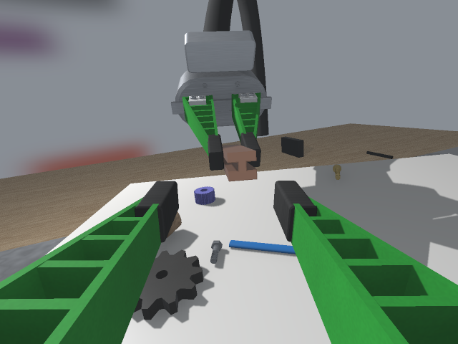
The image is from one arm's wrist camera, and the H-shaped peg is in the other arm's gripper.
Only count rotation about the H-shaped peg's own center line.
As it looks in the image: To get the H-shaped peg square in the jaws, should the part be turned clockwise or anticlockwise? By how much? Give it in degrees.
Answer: 0.1° clockwise
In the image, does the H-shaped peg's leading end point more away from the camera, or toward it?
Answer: Toward
